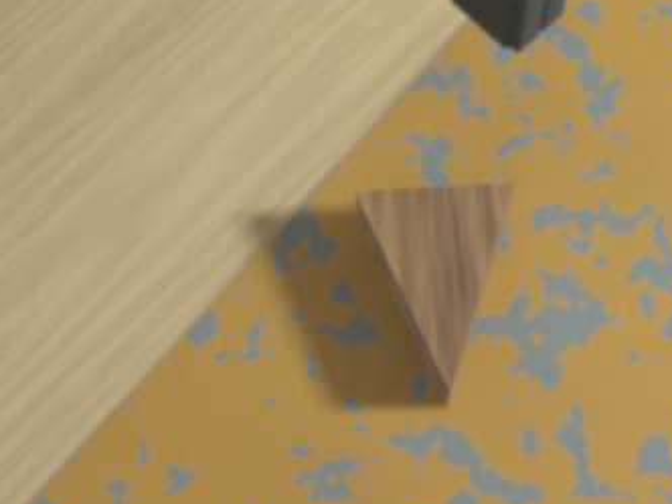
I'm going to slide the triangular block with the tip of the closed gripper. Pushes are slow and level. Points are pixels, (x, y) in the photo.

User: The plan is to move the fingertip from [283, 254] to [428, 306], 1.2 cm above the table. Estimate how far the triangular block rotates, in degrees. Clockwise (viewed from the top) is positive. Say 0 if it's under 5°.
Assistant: -21

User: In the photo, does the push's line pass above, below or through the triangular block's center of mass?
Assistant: Below it

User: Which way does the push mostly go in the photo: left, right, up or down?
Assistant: right
